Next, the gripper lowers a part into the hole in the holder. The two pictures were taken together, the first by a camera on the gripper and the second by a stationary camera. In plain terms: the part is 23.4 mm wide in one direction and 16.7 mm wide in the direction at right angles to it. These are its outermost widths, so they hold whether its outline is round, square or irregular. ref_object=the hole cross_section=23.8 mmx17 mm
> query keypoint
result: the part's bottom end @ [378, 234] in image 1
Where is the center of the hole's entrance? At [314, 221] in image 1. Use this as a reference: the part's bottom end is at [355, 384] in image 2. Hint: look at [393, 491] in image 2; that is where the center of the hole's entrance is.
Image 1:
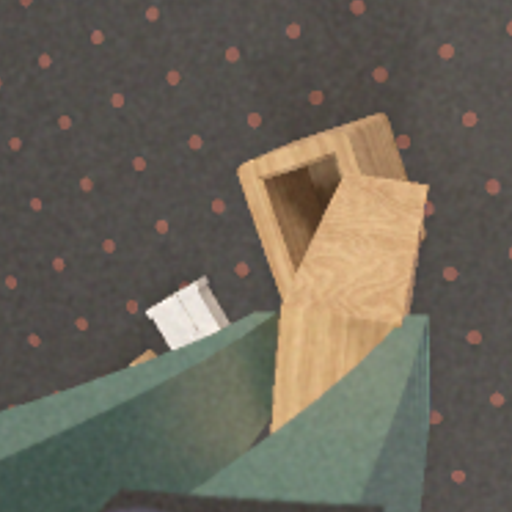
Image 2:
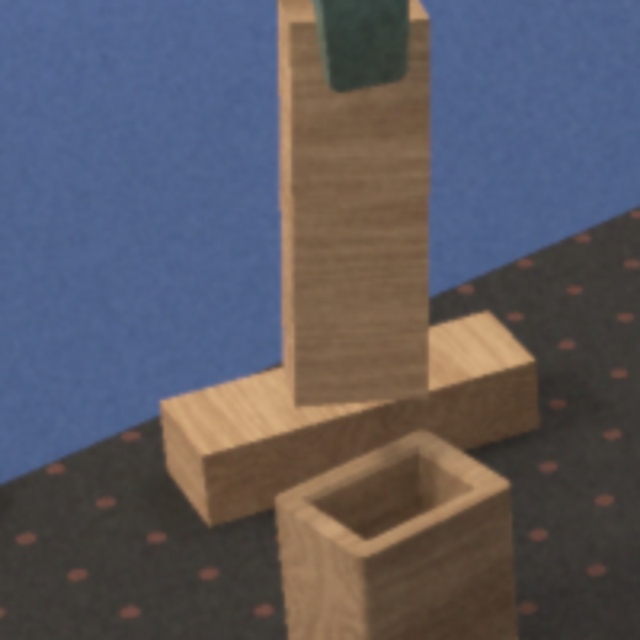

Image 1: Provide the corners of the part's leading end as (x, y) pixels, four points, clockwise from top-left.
[345, 172], [428, 185], [412, 294], [331, 282]
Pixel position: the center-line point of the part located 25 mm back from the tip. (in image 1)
[365, 277]
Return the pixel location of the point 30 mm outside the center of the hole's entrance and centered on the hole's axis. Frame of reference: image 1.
[271, 252]
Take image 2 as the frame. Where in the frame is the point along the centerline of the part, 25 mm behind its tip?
[354, 256]
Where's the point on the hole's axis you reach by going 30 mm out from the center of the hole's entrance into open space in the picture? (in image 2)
[382, 348]
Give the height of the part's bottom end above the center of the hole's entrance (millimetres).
13
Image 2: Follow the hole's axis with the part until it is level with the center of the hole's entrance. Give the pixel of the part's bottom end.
[360, 445]
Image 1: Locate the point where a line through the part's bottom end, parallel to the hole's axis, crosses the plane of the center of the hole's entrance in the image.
[392, 221]
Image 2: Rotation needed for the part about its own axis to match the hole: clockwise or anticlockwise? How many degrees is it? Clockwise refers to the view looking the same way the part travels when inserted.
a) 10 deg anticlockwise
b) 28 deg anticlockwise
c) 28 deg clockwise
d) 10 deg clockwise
b
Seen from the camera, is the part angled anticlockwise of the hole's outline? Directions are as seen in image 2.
No
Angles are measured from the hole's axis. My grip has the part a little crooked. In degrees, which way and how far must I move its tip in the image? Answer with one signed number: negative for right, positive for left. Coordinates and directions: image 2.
-4°
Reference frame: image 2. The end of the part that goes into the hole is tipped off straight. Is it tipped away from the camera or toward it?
toward
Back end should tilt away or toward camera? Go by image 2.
toward
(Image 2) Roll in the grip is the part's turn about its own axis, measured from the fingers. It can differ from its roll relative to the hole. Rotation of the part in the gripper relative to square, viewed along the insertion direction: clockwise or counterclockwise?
Clockwise
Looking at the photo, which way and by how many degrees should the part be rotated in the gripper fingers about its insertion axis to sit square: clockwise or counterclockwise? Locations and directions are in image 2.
counterclockwise, 11°
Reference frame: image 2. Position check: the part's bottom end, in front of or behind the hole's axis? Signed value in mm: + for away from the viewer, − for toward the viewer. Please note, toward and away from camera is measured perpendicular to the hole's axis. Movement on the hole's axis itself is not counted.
+16
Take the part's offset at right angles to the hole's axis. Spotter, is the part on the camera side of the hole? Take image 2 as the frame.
No
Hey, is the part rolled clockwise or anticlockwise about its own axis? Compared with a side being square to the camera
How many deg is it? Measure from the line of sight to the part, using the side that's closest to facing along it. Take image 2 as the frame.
8 deg anticlockwise
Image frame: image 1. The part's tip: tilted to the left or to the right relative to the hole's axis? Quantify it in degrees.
7 deg left
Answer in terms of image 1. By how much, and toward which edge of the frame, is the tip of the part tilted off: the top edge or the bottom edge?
6° toward the top edge
